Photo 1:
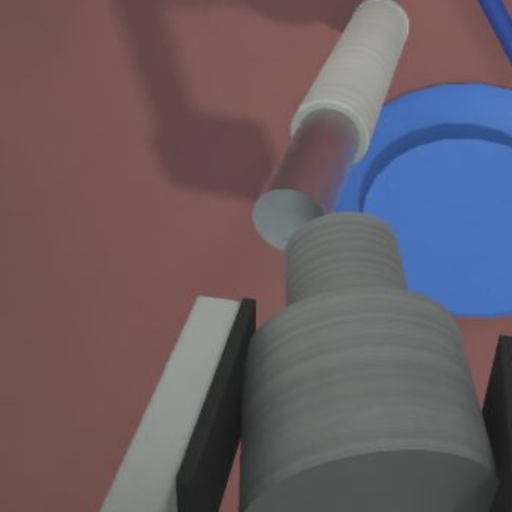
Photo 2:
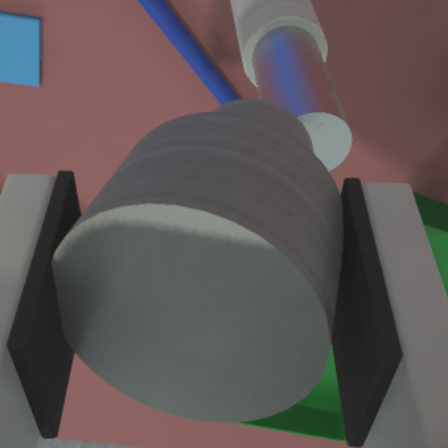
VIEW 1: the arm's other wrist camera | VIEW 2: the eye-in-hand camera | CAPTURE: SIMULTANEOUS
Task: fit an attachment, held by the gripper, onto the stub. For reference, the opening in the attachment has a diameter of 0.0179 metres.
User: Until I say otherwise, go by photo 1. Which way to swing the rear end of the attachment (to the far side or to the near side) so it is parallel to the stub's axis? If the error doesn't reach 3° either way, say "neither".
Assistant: near side
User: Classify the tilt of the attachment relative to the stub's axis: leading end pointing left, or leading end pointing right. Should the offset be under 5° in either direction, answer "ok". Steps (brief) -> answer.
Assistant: Leading end at [341, 250]
30 mm back along its center line: [357, 386]
If it were straight, that would be at [303, 365]
The difference has a component of 59.0 px right
At about 5.81 px/mm, that's 59.0 / 5.81 = 10.2 mm
Its rear end leans asin(10.2 / 30) = 20° that way, so its leading end points left
So: left
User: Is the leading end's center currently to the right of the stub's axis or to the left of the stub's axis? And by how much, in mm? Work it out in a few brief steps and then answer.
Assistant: Leading end at [341, 250], stub at [289, 221]
Gap along the axis ≈ 4.1 mm
Pushed straight on, it lands at [345, 238]
Its miss has a component of 58.4 px right
Scale that way ≈ 4.63 px/mm
Offset = 58.4 / 4.63 = 12.6 mm
So: 12.6 mm right
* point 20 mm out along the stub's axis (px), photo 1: [259, 286]
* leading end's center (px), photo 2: [254, 153]
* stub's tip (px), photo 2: [311, 146]
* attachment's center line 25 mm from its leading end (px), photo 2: [225, 222]
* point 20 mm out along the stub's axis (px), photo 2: [330, 211]
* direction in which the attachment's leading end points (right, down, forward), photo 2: [0.26, -0.57, 0.78]
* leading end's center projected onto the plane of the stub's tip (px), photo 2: [251, 141]
